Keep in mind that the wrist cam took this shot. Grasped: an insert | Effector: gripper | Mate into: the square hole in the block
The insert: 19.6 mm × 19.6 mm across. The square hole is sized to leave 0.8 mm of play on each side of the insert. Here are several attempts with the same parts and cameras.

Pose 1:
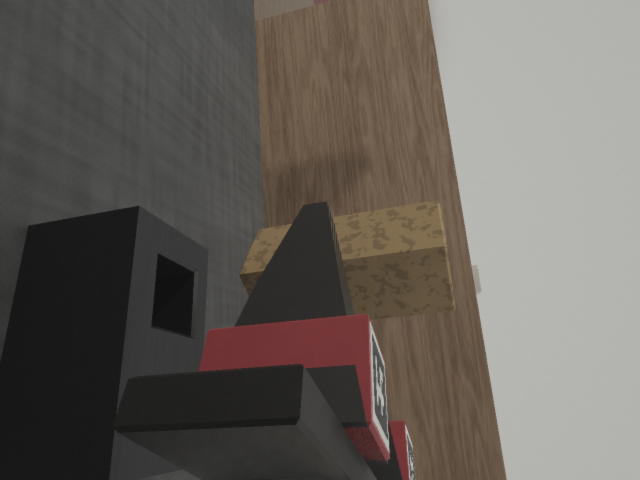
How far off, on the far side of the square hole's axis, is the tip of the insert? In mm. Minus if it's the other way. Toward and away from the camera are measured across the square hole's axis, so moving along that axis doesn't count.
-7.3

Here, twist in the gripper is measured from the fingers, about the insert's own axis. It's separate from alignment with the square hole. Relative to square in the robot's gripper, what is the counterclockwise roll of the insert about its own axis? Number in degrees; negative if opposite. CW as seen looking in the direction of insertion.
-14.7

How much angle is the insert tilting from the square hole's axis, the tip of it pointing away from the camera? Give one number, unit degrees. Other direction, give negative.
1.3

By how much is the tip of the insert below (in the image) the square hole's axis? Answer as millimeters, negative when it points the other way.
-1.8

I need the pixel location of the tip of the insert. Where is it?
(260, 278)

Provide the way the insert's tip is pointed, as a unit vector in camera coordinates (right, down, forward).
[-0.96, 0.15, 0.26]

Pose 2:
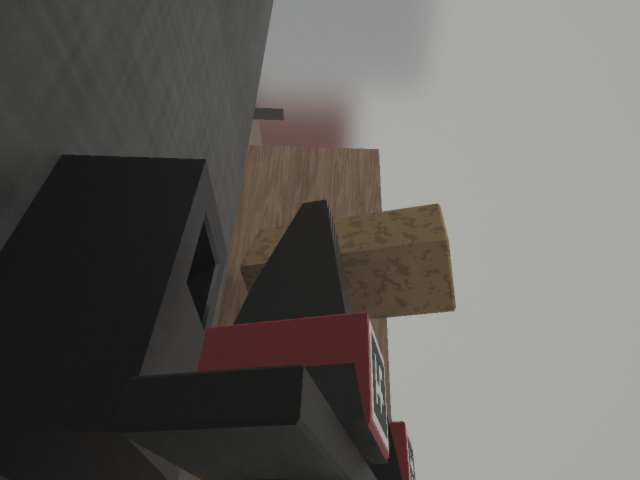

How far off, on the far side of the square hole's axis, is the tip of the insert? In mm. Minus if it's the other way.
1.6

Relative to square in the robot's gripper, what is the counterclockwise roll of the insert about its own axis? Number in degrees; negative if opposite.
-21.5

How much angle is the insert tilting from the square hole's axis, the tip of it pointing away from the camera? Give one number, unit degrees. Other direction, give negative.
12.7

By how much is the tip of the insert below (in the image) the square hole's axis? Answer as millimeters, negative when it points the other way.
1.1

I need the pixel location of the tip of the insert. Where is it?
(259, 278)

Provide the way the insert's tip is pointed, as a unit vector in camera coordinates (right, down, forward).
[-0.97, 0.13, 0.22]

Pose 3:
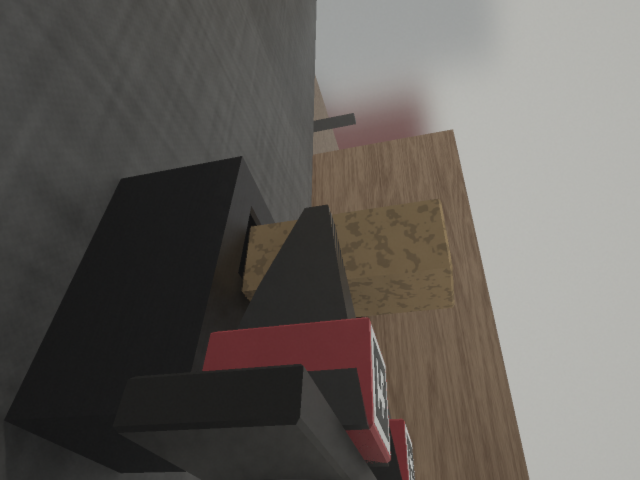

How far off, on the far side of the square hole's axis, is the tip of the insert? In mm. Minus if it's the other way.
-3.1

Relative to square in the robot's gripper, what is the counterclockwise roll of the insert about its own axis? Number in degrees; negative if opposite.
5.0

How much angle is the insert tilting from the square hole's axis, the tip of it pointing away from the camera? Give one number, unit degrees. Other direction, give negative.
0.0

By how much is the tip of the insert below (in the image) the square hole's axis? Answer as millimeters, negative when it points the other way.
3.6

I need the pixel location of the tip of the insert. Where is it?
(258, 277)

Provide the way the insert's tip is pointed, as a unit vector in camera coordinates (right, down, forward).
[-0.97, 0.13, 0.22]

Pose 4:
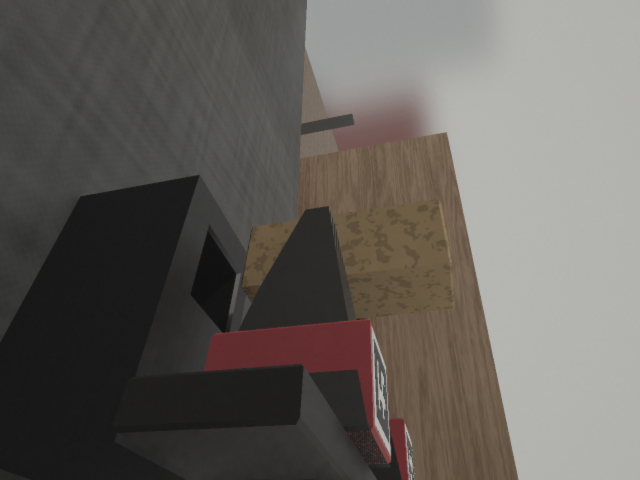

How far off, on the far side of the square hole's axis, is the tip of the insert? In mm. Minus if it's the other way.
0.0

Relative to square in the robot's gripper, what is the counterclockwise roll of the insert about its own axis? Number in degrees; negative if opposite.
0.0

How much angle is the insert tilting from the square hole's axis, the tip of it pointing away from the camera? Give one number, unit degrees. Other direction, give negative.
0.0

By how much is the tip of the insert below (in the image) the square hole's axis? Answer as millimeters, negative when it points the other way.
0.0

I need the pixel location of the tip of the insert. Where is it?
(258, 277)

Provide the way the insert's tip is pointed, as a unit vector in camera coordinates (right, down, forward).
[-0.97, 0.13, 0.22]

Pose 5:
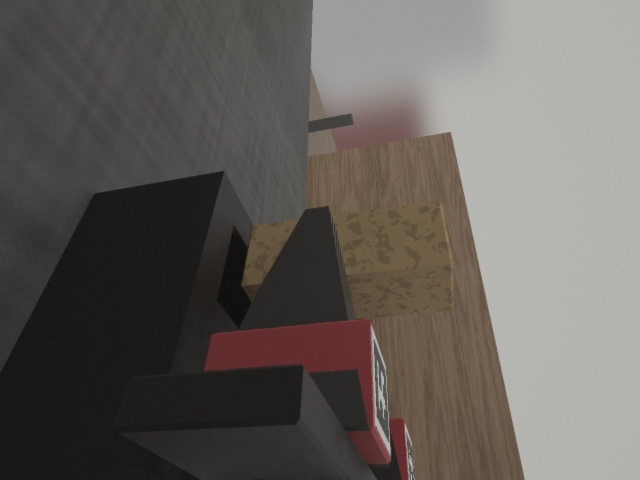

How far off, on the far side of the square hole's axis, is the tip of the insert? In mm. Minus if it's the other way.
6.1

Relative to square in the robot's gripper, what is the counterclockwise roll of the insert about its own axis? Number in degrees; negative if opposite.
0.0

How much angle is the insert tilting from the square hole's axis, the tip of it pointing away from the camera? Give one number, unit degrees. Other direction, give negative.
-0.8

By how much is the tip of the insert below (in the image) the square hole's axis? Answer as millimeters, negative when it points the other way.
-2.2

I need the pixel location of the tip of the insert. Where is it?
(258, 276)

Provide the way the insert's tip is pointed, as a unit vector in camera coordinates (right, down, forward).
[-0.97, 0.12, 0.20]

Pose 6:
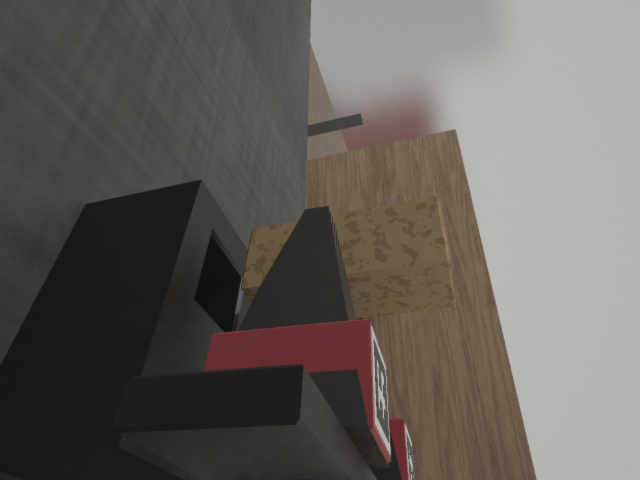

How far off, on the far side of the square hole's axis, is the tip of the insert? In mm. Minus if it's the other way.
0.2

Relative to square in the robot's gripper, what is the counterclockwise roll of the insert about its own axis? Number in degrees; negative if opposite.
0.0

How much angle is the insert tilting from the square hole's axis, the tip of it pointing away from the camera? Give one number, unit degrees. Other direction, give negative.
0.0

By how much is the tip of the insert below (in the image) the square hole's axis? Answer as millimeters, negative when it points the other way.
-0.5

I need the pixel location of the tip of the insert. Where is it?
(259, 279)

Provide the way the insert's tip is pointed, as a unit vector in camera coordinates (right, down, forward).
[-0.96, 0.16, 0.24]

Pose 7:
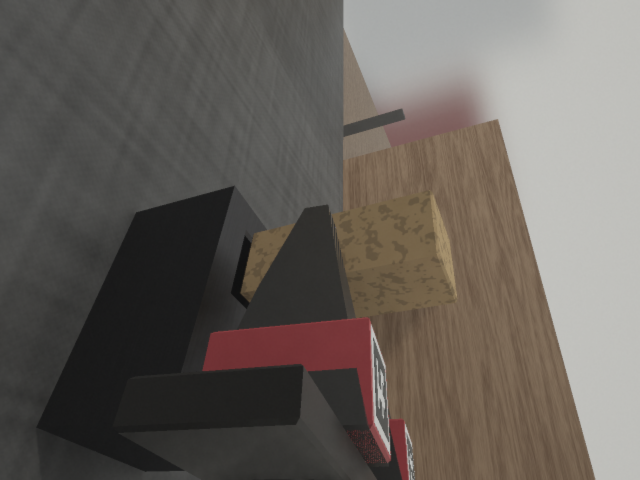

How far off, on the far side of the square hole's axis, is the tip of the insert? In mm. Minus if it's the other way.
-10.6

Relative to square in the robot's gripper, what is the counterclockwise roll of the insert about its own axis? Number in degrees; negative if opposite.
0.2

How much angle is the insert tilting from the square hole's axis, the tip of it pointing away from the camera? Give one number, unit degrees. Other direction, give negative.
1.2

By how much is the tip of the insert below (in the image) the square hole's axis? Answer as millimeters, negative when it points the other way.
0.6

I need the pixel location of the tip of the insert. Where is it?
(264, 282)

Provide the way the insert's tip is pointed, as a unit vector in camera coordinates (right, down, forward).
[-0.91, 0.21, 0.36]

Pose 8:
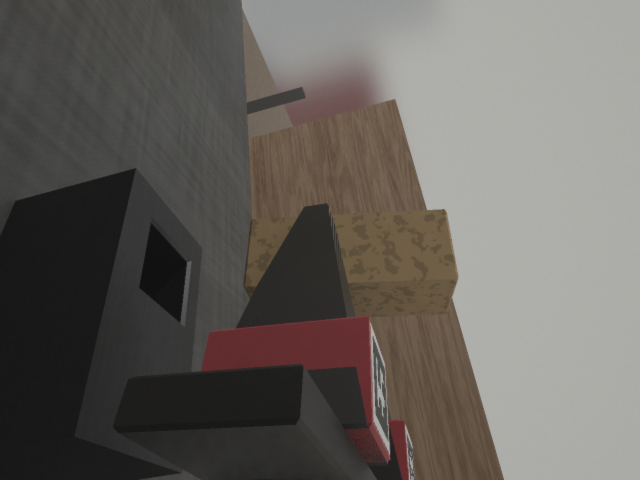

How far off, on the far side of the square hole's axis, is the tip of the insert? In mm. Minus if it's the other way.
-3.5

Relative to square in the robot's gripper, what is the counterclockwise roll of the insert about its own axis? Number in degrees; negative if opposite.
7.5

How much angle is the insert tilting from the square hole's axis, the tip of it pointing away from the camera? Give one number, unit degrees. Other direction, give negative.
-4.0

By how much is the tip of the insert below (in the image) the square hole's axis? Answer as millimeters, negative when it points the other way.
4.8

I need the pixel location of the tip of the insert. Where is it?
(255, 270)

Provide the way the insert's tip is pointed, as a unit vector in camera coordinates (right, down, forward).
[-1.00, 0.05, 0.09]
